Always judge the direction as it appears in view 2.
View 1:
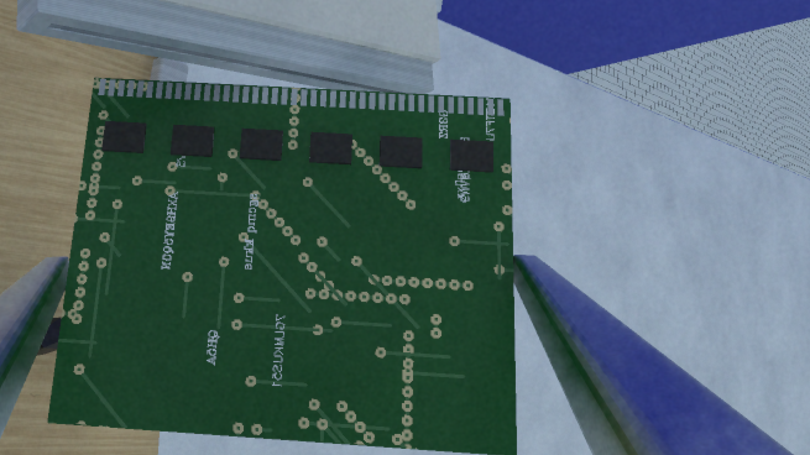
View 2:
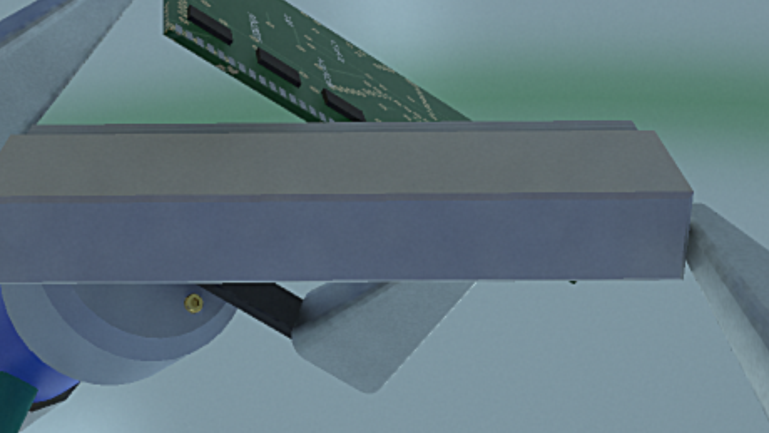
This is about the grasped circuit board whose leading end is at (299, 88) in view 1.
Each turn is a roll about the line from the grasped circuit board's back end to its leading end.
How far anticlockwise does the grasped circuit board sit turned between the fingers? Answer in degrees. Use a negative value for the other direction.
0
